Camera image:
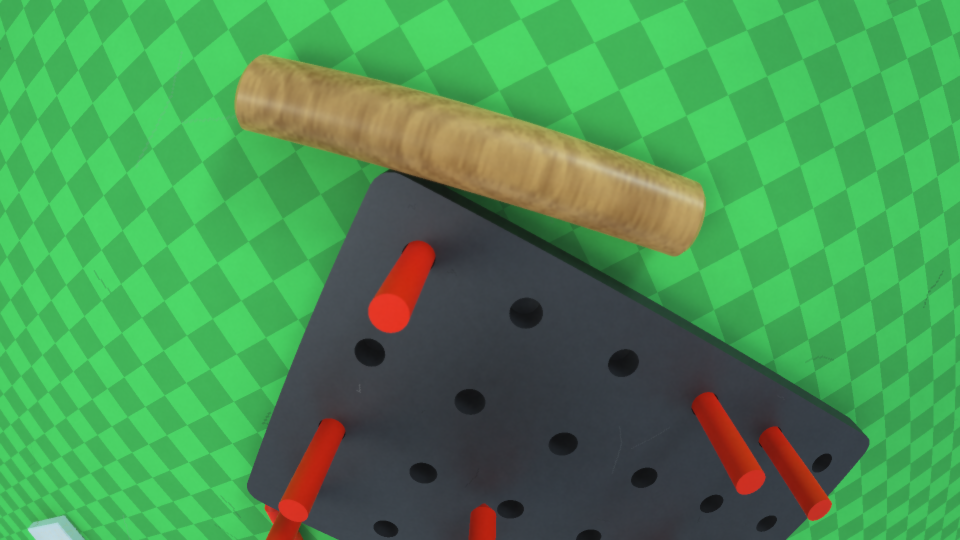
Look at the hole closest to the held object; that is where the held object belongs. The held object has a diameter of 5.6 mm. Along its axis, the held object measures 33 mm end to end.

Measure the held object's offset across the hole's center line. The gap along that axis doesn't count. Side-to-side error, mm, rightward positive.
-6 mm

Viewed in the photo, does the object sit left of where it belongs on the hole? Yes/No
Yes

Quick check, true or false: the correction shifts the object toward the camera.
False
